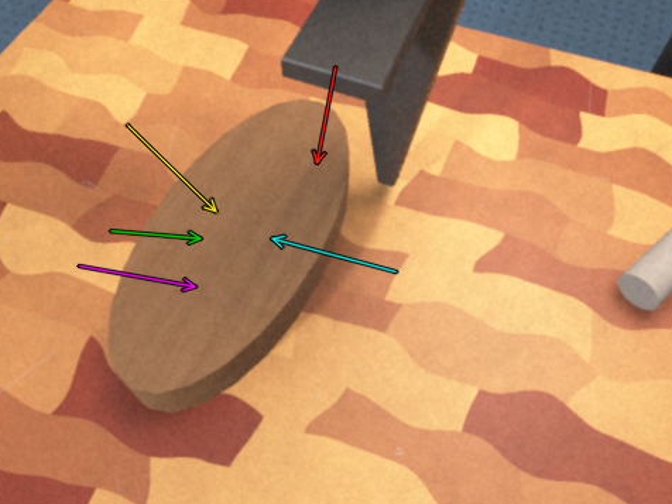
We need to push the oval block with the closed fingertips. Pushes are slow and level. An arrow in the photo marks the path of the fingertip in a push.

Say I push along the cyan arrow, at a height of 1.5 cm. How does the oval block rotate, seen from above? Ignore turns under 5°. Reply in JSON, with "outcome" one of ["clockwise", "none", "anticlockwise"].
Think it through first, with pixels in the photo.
The push goes from [396, 271] to [272, 238].
In the photo, it goes mostly left.
The center of mass is at [243, 238]. Projected to the push's height, it's at [241, 233].
The push's line passes through the center of mass.
Pushing left, through the center of mass, slides it with almost no turn.
Answer: {"outcome": "none"}
